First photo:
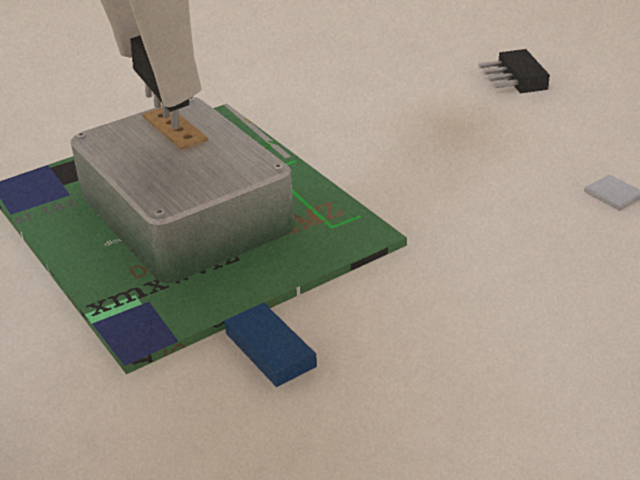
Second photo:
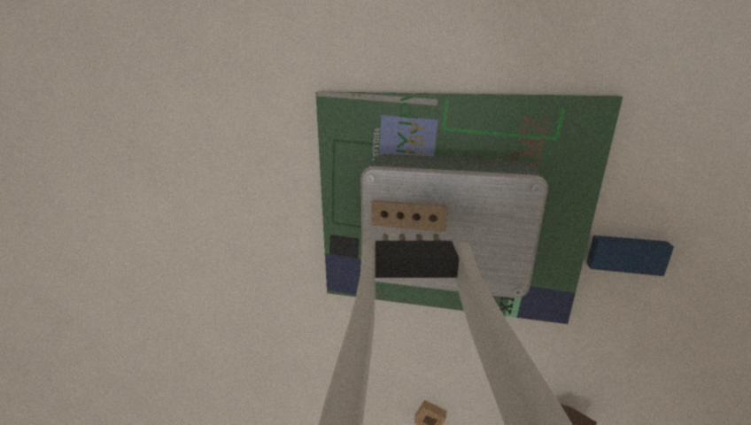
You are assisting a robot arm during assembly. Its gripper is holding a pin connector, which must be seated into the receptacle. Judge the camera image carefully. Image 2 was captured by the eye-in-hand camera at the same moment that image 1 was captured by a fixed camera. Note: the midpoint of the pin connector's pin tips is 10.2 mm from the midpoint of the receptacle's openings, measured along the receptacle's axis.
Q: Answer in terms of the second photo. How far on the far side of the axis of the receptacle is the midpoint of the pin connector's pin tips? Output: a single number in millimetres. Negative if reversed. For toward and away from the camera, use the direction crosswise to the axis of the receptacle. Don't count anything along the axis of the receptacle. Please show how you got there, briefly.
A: The second photo: leading end at [410, 236], receptacle at [408, 216]
The first photo: leading end at [162, 110], receptacle at [174, 125]
Let g be the gap along the axis, d the offset away from the second photo's camera, and s the offset to the right in the second photo
s ≈ 3.9 mm
In the second photo it looks 8.5 mm out along the axis: 0.39 g + 0.92 d - 0.03 s = 8.5
In the first photo it looks 6.7 mm out along the axis: 0.88 g - 0.08 d - 0.47 s = 6.7
Solving: g = 10.2 mm, d = 5.1 mm
Answer: 5.1

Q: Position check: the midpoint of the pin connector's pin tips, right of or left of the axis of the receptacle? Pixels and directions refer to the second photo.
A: Right

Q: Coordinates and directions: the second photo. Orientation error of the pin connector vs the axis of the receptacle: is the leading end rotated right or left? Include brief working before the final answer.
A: Leading end at [410, 236]
20 mm back along its center line: [414, 257]
If it were straight, that would be at [404, 256]
The difference has a component of 10.0 px right
At about 2.41 px/mm, that's 10.0 / 2.41 = 4.1 mm
Its rear end leans asin(4.1 / 20) = 12° that way, so its leading end points left
Answer: Left
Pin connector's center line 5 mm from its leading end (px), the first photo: [161, 101]
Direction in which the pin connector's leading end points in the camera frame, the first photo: [-0.07, 0.69, 0.72]
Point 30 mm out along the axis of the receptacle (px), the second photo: [398, 243]
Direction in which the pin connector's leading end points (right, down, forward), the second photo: [0.00, -0.38, 0.92]
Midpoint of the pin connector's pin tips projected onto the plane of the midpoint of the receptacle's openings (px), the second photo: [412, 227]
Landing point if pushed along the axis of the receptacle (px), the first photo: [165, 131]
